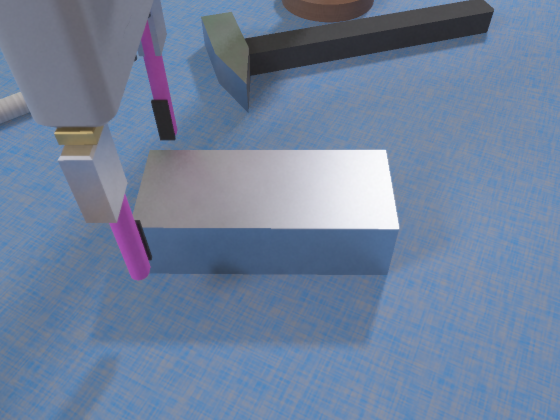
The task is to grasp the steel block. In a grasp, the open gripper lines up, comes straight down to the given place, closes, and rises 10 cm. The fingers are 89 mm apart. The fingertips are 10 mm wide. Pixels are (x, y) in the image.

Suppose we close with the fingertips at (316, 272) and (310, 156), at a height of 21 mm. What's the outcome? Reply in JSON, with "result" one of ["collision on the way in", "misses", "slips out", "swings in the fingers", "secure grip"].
{"result": "swings in the fingers"}
